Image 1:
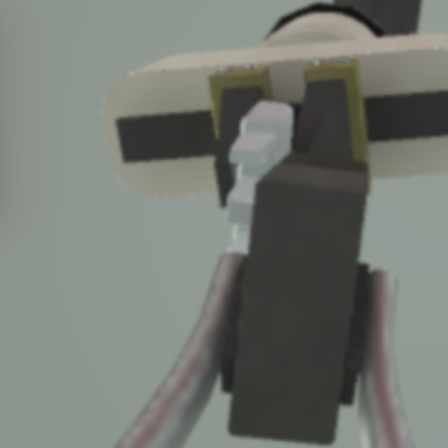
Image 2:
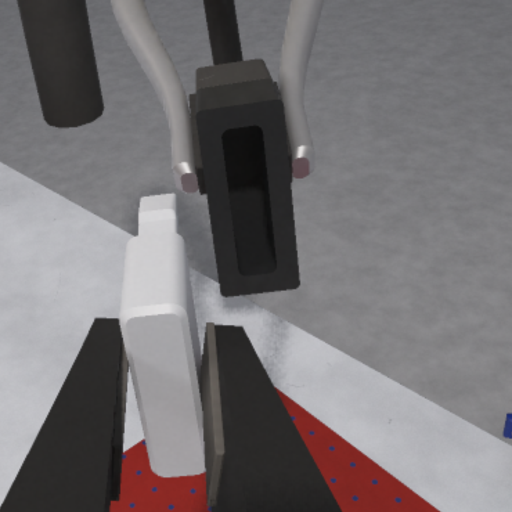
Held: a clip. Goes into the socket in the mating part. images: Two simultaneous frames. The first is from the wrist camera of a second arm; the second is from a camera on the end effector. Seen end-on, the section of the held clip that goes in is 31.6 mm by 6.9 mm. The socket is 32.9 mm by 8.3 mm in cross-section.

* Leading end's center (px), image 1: [241, 213]
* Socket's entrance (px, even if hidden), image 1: [316, 255]
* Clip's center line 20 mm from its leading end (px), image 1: [256, 188]
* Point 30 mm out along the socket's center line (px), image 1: [324, 228]
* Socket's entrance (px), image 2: [250, 204]
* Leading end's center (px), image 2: [168, 257]
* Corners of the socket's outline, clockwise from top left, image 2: [220, 130], [262, 124], [277, 272], [239, 277]
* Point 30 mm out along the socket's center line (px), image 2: [262, 266]
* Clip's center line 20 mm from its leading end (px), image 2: [168, 318]
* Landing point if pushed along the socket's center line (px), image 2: [169, 237]
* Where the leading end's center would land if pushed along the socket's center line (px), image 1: [234, 221]

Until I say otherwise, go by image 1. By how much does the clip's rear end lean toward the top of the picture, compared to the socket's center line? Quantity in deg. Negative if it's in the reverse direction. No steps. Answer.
7.9

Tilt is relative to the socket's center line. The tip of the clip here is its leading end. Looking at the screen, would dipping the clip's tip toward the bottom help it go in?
No

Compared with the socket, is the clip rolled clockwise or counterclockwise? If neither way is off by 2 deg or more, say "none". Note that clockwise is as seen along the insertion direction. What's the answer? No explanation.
none

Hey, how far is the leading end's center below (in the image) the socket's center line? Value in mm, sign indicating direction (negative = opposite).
-7.5

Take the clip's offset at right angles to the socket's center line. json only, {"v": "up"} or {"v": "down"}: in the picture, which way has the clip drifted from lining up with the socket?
{"v": "up"}

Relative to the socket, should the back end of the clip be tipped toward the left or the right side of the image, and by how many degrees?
Toward the left side, 1.7 degrees

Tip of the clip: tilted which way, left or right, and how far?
1.7° to the left

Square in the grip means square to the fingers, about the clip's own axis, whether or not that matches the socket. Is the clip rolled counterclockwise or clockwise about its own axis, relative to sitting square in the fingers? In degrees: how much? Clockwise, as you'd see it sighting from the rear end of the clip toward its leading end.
Counterclockwise, 12.0 deg
